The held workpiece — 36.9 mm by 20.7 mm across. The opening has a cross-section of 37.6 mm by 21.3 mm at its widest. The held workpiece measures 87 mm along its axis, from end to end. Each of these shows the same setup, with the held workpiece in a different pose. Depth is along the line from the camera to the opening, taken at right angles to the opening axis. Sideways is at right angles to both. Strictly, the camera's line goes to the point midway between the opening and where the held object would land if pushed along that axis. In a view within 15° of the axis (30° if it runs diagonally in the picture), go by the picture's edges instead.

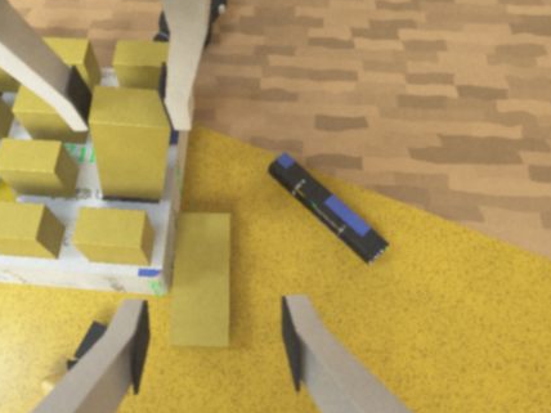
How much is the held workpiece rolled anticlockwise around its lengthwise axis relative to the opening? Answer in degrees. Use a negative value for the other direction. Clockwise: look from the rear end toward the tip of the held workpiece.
4
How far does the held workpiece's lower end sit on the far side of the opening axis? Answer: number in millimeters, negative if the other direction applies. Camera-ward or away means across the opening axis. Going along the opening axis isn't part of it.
-1.5
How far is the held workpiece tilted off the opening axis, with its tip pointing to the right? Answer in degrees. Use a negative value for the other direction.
-8
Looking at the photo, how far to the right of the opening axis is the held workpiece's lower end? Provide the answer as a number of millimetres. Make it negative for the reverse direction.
1.5
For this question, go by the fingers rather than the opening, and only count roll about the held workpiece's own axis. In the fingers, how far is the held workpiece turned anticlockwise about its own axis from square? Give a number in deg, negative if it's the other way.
4

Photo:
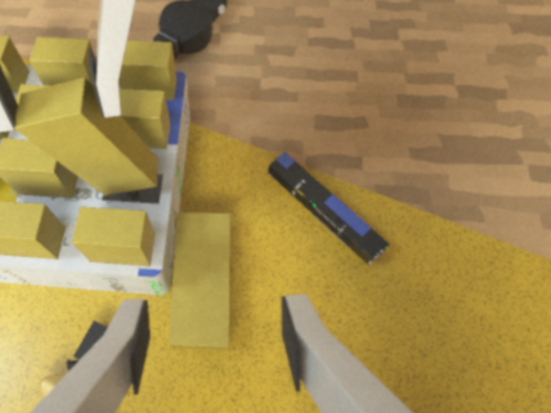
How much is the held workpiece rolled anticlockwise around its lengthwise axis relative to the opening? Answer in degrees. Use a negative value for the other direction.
6
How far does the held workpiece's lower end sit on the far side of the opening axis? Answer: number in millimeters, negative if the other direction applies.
3.5
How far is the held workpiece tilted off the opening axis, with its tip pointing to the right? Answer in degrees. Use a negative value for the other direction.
16
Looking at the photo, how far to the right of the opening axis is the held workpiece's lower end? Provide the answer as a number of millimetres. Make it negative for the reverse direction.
1.4
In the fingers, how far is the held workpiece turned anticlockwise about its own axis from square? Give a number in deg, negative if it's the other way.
-10

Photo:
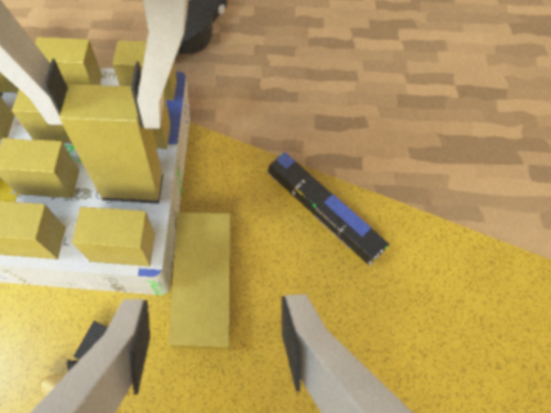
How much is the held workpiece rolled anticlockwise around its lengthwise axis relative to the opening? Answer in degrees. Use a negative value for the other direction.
1
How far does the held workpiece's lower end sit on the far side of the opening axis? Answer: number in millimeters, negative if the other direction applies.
-0.1
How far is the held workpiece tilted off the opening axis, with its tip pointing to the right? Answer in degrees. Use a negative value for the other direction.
-1
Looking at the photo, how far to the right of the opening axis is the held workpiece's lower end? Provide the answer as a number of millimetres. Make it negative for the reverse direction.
-0.1
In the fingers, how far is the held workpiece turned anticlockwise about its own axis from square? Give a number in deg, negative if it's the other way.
0

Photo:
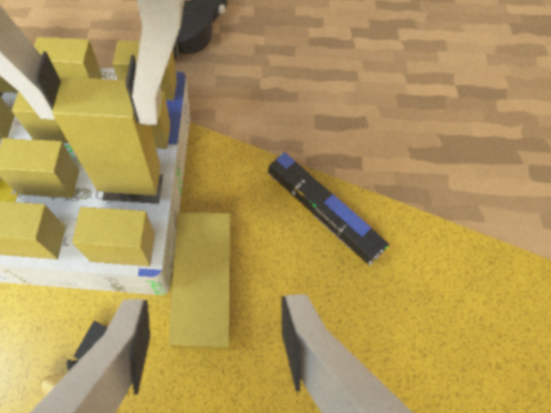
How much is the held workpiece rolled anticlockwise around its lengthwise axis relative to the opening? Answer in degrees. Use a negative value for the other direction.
0
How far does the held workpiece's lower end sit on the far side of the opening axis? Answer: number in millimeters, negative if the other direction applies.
0.0
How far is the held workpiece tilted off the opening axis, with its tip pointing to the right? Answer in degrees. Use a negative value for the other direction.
0
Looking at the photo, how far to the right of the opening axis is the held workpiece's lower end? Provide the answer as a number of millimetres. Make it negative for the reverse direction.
0.0
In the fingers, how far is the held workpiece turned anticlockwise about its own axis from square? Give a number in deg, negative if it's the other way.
0

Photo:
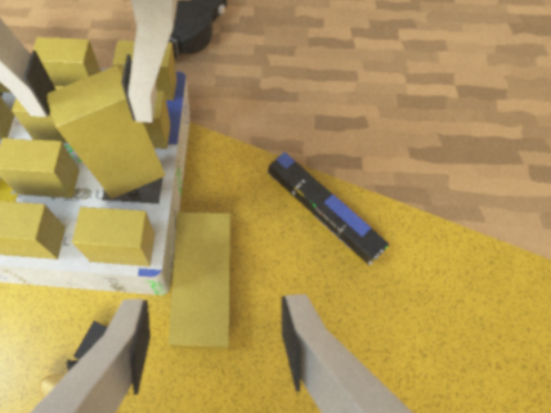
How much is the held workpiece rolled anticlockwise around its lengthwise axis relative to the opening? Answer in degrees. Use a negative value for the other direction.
28
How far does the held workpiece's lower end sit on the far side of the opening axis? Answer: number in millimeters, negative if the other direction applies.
3.7
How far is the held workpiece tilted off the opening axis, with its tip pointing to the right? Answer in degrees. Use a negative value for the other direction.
5
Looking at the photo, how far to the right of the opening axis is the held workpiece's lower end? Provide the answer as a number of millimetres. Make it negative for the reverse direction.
3.5
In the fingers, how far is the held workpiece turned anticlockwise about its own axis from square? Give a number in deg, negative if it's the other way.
28

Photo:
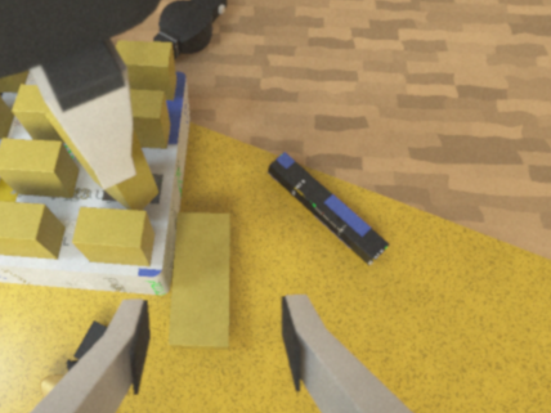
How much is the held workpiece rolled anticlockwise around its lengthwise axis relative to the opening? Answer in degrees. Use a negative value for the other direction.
-35
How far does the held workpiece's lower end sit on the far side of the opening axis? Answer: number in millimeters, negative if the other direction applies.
-3.4
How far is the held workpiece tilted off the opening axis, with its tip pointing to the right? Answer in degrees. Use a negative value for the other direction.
2
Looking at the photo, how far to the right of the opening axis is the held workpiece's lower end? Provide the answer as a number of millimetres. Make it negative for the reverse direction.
-3.8
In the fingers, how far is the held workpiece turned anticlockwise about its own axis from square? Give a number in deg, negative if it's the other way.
22

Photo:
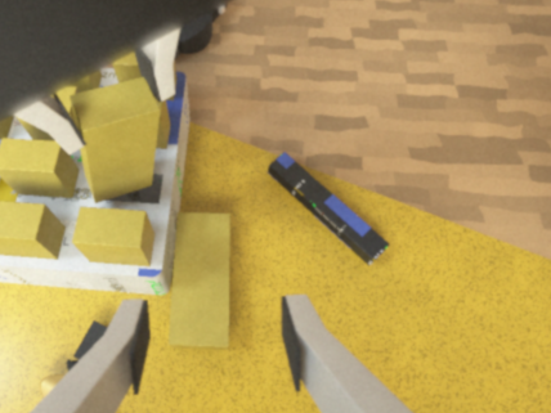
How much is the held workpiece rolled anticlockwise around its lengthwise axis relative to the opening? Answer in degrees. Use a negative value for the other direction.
28
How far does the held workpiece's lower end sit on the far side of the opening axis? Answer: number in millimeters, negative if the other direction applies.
3.7
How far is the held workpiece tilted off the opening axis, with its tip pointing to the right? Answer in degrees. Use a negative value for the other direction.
-9
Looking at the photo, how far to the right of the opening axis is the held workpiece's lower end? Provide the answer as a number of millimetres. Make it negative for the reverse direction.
-6.6
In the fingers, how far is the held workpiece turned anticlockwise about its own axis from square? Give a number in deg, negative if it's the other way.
-11

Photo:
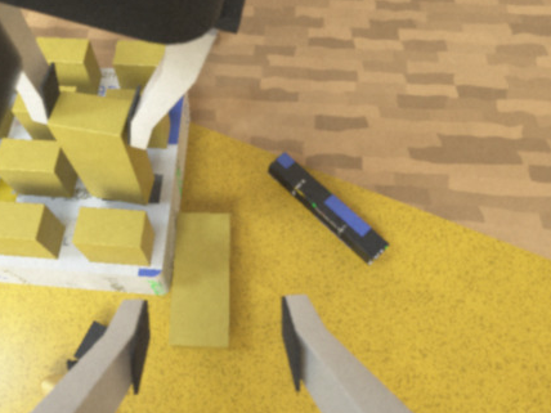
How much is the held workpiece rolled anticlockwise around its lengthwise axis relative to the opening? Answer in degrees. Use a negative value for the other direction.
-7
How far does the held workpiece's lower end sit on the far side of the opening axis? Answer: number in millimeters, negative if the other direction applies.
2.6
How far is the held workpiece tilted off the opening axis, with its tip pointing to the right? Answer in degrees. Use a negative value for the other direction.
0
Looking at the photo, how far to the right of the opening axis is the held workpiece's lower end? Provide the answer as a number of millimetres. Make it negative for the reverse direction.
-5.5
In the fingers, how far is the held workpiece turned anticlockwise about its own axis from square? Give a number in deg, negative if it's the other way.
0
